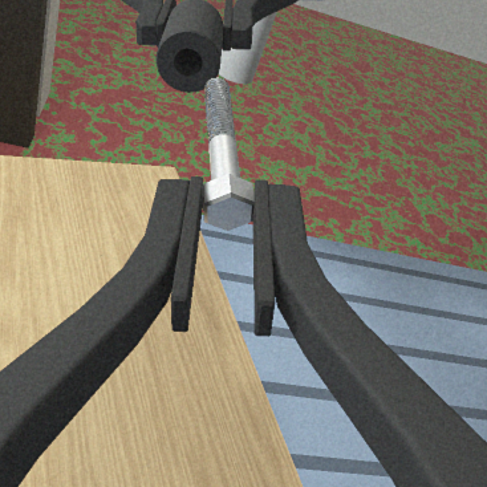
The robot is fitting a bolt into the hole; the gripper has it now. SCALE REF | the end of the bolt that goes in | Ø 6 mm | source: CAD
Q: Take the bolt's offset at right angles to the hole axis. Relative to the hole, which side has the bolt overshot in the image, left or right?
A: Right
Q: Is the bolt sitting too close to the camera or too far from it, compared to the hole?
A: Too far
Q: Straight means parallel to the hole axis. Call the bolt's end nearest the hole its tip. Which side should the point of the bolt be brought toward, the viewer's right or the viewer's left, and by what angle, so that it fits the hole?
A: The viewer's right, 7°
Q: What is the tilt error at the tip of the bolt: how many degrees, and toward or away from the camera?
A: 10° toward the camera
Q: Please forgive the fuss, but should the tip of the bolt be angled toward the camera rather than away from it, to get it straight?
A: No
